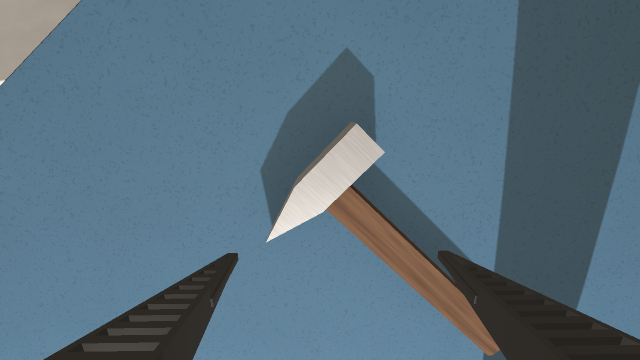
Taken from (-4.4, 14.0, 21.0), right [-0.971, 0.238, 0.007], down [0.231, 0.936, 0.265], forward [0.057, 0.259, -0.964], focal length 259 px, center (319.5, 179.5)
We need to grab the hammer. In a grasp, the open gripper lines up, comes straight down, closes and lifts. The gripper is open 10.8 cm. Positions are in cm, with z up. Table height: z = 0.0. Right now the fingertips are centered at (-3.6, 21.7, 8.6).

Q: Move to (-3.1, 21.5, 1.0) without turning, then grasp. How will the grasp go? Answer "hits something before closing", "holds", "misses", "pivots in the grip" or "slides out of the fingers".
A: slides out of the fingers

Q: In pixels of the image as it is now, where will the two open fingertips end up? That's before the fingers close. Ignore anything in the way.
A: (258, 205) and (389, 203)

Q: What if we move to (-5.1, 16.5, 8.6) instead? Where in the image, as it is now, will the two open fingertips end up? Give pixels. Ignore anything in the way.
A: (231, 157) and (453, 155)

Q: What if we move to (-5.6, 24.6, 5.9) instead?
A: (292, 263) and (454, 262)

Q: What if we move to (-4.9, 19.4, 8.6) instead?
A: (247, 211) and (456, 209)

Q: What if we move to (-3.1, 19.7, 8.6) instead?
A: (216, 225) and (423, 223)

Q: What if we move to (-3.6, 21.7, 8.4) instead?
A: (239, 254) and (435, 252)

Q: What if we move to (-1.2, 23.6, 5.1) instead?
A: (228, 258) and (383, 256)

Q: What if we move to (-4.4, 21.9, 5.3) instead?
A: (265, 229) and (428, 227)

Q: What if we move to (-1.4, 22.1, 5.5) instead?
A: (222, 242) and (384, 241)
